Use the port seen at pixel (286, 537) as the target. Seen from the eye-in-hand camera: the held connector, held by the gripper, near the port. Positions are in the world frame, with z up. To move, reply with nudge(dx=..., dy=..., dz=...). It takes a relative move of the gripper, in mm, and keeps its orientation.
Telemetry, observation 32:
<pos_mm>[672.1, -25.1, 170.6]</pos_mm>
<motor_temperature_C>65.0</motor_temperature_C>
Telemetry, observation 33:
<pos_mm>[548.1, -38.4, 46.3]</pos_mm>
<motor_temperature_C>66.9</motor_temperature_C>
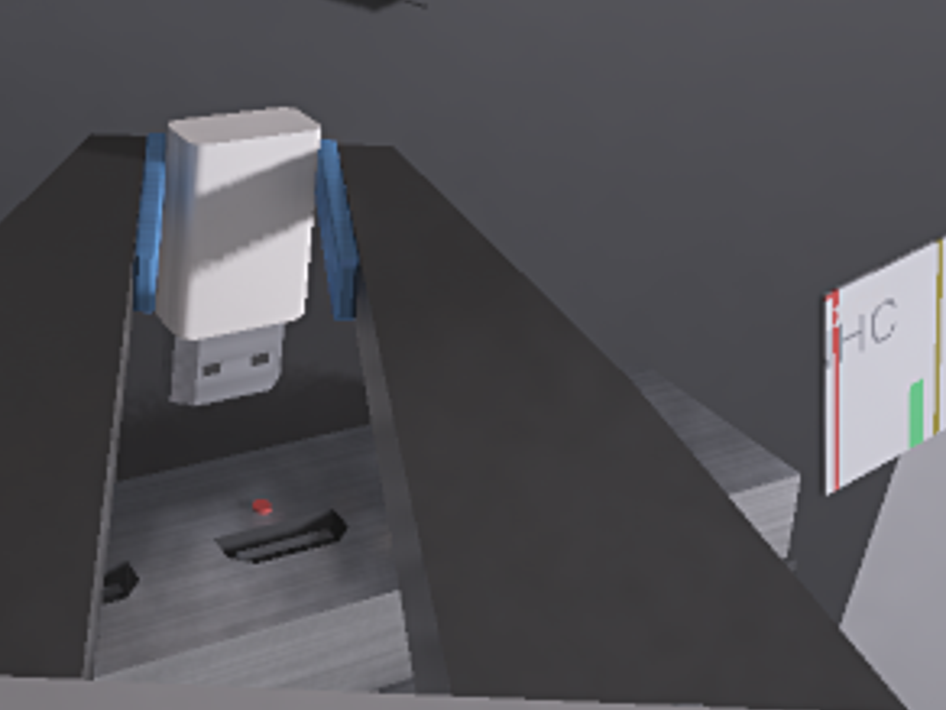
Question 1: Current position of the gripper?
[548.1, -38.4, 46.3]

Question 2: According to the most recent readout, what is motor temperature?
66.9 C

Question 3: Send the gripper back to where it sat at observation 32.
nudge(dx=124.0, dy=13.3, dz=124.3)

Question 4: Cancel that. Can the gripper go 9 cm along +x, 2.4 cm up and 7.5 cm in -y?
nudge(dx=90.0, dy=-75.0, dz=24.0)
